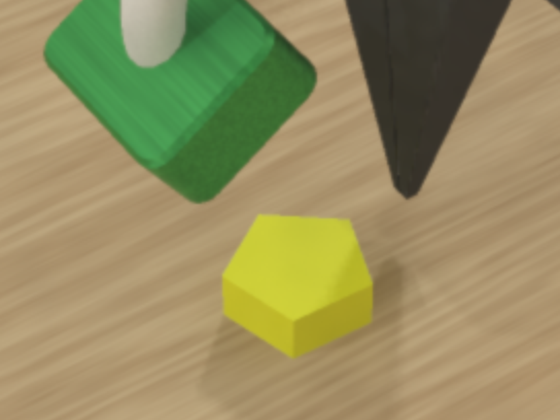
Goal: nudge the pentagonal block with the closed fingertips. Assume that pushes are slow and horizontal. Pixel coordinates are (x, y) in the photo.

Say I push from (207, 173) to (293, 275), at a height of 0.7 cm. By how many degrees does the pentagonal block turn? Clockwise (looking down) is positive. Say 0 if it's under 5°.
0
